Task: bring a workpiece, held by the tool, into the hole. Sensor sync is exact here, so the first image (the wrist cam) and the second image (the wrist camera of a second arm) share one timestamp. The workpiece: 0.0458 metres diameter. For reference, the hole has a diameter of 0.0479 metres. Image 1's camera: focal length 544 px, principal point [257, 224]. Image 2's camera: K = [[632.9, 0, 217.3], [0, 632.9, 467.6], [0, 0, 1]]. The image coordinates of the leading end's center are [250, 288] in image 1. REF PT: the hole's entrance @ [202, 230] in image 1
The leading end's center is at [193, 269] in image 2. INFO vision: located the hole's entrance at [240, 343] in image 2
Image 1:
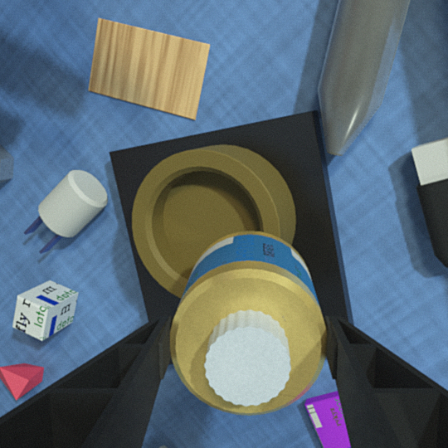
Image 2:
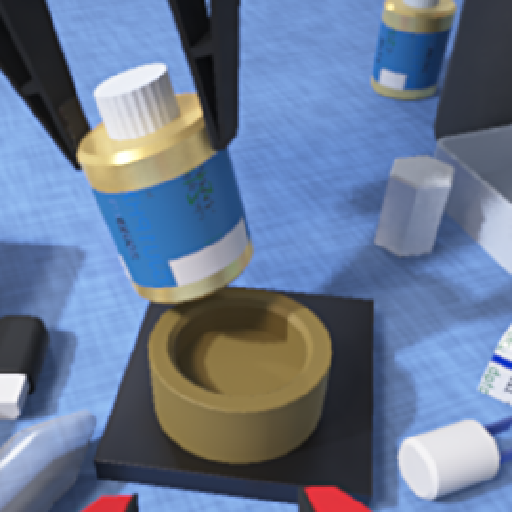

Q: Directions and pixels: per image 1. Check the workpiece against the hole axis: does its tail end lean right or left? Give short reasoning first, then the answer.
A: Leading end at [250, 288]
50 mm back along its center line: [248, 345]
If it were straight, that would be at [198, 343]
The difference has a component of 47.5 px right
At about 3.26 px/mm, that's 47.5 / 3.26 = 14.6 mm
Its tail end leans asin(14.6 / 50) = 17° that way, so its leading end points left
Answer: right
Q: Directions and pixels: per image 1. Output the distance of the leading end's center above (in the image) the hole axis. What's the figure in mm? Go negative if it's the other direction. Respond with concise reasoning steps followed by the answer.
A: Leading end at [250, 288], hole at [202, 230]
Gap along the axis ≈ 12.8 mm
Pushed straight in, it lands at [260, 278]
Its miss has a component of 43.6 px down in the image
Scale that way ≈ 2.39 px/mm
Offset = 43.6 / 2.39 = 18.2 mm
Answer: -18.2
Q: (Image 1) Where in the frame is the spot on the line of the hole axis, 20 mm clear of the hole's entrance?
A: [181, 241]
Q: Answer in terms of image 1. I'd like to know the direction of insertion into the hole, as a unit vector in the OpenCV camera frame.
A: [0.29, -0.21, 0.93]
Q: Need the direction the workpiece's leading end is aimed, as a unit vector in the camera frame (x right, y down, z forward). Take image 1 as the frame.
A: [0.00, -0.21, 0.98]
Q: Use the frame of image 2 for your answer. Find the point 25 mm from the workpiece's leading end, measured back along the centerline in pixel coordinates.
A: [171, 203]
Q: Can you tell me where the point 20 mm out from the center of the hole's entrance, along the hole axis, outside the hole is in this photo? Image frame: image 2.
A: [242, 297]
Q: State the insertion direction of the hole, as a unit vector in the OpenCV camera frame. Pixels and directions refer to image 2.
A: [0.00, 0.61, 0.79]
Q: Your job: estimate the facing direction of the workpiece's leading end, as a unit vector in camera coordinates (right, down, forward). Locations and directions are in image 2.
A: [0.27, 0.66, 0.70]
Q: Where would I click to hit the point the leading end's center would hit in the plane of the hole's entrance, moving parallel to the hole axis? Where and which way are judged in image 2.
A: [194, 298]
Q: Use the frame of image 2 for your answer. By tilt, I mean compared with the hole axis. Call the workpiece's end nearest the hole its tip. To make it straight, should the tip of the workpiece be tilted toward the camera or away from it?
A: The tip should be tilted 6° away from the camera.
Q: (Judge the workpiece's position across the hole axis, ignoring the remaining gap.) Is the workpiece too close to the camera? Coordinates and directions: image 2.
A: No.
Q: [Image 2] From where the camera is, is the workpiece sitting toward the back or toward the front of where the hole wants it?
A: back
